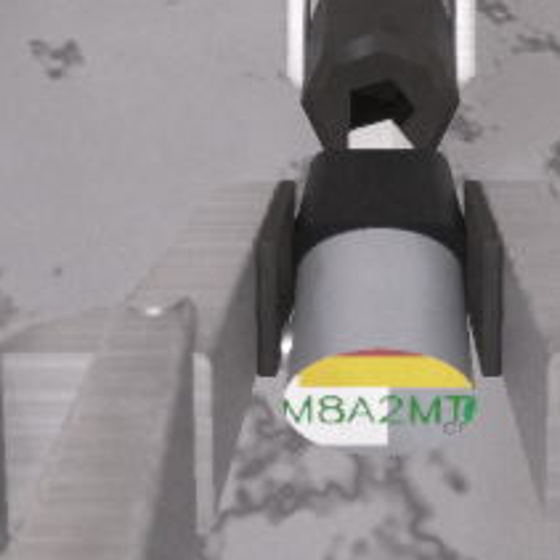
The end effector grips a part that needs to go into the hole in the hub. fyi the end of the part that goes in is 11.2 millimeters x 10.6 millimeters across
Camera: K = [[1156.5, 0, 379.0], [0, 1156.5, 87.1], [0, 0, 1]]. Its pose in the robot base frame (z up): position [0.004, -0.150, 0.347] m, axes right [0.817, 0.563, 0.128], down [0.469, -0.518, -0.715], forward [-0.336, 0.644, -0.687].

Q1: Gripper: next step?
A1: It's lined up and straight, so push it straight in.

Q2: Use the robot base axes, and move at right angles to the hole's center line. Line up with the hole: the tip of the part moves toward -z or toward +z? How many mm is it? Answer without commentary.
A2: 0 mm

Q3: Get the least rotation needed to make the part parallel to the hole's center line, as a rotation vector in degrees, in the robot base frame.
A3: [0, 0, 0]

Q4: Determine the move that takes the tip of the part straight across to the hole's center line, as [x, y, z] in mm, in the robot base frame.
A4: [0.0, 0.0, 0.0]

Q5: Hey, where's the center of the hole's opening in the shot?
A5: (379, 109)

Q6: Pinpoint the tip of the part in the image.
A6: (379, 144)

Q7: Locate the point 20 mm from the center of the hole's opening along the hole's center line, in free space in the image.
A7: (379, 171)

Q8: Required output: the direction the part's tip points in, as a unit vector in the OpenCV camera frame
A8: [0.00, -0.46, 0.89]

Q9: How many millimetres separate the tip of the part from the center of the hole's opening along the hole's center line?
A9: 12 mm

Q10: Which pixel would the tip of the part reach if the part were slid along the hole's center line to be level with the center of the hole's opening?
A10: (379, 109)

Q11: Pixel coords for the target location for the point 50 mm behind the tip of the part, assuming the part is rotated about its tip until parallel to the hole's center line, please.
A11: (379, 352)

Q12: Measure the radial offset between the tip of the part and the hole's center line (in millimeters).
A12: 0 mm
